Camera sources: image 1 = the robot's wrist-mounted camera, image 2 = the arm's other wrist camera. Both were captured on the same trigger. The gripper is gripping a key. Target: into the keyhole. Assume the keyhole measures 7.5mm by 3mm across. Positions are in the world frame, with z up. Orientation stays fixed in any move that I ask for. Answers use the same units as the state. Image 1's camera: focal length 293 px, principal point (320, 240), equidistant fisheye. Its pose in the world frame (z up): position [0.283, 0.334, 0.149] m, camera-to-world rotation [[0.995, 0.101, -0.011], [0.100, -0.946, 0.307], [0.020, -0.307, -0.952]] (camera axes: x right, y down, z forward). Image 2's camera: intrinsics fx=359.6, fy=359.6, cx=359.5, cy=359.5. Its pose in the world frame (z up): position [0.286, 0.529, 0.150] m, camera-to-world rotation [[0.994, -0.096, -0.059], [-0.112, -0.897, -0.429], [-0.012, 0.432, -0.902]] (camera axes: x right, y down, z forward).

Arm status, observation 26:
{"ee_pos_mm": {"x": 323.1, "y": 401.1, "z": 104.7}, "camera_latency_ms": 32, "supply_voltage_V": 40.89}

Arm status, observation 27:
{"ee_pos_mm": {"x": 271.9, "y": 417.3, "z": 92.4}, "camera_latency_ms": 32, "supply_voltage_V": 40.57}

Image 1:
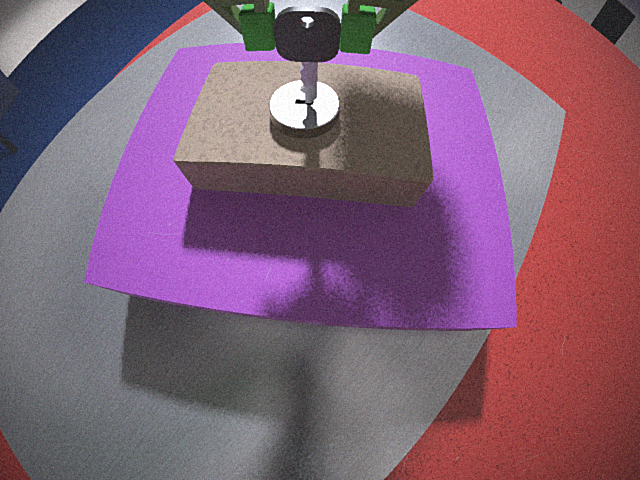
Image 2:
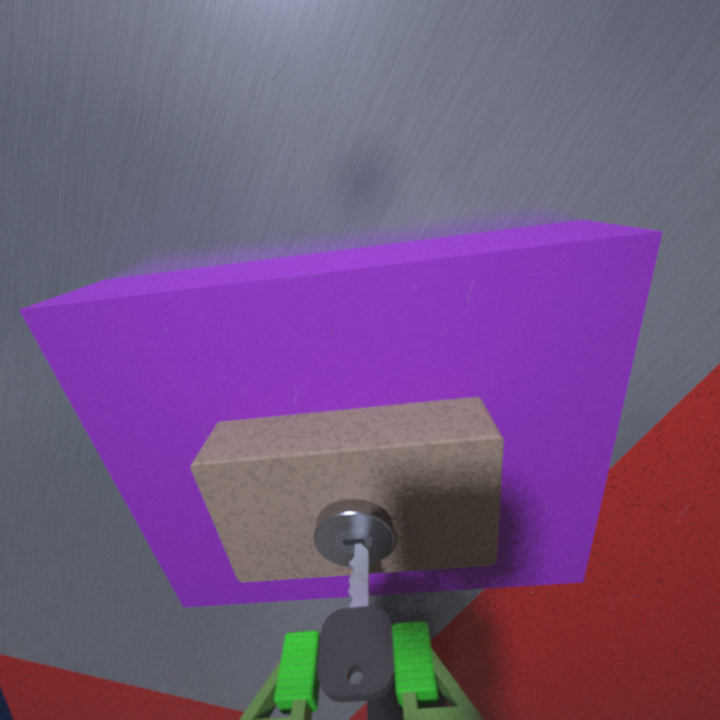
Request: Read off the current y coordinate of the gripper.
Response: 417.3
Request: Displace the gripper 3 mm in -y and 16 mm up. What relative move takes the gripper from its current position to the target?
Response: {"x": 0.0, "y": -3.0, "z": 16.0}
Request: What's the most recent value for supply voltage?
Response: 40.57 V
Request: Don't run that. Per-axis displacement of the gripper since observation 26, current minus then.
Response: {"x": -51.2, "y": 16.2, "z": -12.3}
